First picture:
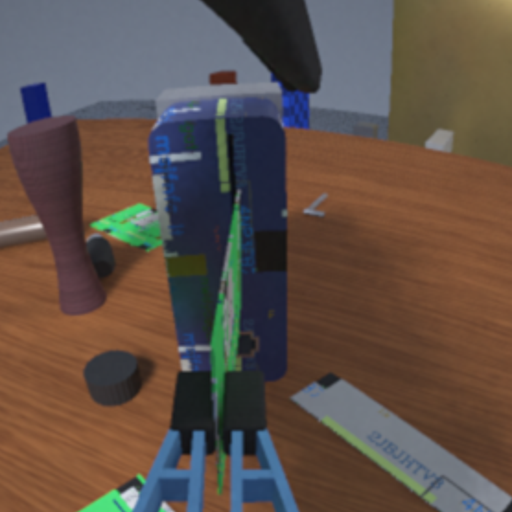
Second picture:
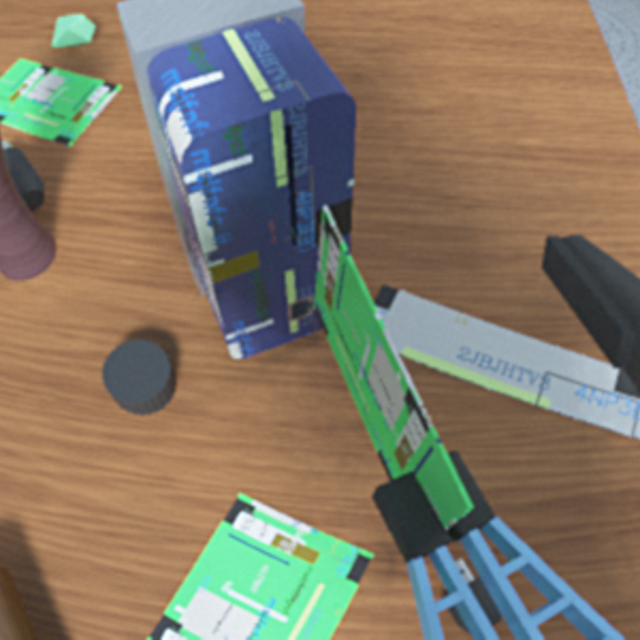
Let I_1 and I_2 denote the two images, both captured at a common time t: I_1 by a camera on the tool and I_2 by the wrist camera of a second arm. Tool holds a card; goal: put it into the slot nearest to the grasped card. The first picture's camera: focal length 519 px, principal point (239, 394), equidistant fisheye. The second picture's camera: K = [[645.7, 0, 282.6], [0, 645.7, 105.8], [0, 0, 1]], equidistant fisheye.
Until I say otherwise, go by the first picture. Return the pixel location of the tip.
(239, 256)

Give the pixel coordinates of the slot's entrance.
(234, 202)

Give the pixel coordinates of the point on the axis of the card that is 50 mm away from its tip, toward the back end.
(228, 340)

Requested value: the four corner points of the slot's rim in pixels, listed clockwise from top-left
(226, 134), (232, 134), (240, 264), (235, 264)

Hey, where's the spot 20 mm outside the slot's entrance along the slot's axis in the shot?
(233, 223)

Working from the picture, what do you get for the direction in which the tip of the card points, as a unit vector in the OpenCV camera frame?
[0.06, -0.70, 0.71]

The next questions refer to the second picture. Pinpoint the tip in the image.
(319, 261)

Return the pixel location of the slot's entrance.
(292, 192)

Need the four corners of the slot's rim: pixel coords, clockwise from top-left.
(284, 127), (292, 124), (299, 245), (293, 247)

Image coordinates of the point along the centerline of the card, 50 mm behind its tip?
(386, 409)

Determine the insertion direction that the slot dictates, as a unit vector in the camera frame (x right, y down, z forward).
[-0.38, -0.61, 0.70]

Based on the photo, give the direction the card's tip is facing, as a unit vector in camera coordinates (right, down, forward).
[-0.32, -0.65, 0.69]

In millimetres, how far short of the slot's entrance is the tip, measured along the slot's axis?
16.1 mm

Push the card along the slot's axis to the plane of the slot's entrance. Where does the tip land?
(298, 222)

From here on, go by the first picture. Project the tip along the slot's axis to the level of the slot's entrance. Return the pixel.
(239, 238)

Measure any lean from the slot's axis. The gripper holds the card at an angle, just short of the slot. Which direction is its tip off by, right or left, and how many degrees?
Right, 4 degrees

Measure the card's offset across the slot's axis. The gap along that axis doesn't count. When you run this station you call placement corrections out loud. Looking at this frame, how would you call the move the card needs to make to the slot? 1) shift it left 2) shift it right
1

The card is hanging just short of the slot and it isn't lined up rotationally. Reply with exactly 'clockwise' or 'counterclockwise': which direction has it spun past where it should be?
clockwise

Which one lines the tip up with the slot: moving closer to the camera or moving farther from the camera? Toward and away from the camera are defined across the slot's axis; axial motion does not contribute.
Closer

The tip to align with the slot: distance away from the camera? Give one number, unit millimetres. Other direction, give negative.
-15.3
